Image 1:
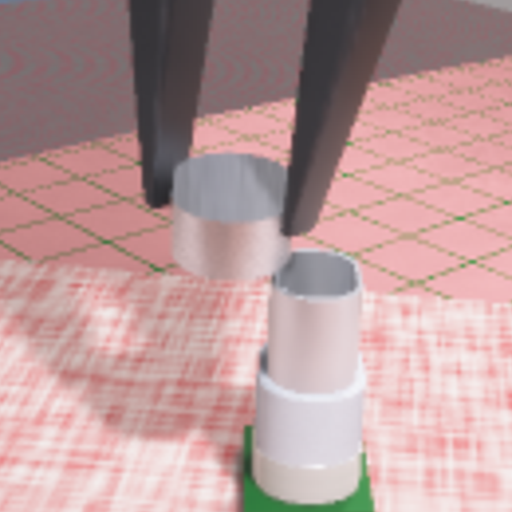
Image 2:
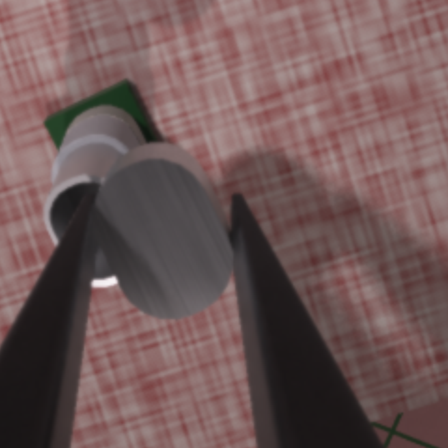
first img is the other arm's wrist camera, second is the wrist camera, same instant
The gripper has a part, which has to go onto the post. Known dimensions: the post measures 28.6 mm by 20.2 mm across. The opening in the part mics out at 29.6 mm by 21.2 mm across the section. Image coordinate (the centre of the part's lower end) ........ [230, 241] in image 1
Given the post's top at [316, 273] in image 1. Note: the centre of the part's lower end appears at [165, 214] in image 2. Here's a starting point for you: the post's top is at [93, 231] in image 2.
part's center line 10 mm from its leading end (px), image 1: [232, 200]
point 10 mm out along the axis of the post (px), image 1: [318, 231]
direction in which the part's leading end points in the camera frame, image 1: [-0.11, 0.87, 0.47]
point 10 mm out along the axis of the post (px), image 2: [88, 252]
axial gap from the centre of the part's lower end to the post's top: 6.4 mm
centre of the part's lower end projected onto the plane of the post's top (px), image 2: [165, 202]
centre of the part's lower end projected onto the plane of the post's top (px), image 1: [229, 268]

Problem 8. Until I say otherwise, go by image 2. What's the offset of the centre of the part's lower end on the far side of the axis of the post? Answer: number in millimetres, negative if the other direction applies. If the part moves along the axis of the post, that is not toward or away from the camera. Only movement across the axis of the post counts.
-9.2

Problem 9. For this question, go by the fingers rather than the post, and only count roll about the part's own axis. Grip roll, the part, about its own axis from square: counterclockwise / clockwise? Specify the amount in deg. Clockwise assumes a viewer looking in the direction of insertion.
27° counterclockwise

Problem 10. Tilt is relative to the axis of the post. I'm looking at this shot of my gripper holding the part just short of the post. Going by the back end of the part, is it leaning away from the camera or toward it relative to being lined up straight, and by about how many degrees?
Toward the camera, 5°

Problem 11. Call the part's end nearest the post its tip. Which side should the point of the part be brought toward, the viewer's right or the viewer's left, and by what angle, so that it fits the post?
The viewer's left, 3°

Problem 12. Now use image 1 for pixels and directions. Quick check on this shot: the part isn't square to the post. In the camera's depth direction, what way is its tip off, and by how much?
Away from the camera, 6°

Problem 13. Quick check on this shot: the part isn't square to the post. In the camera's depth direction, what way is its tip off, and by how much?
Away from the camera, 6°
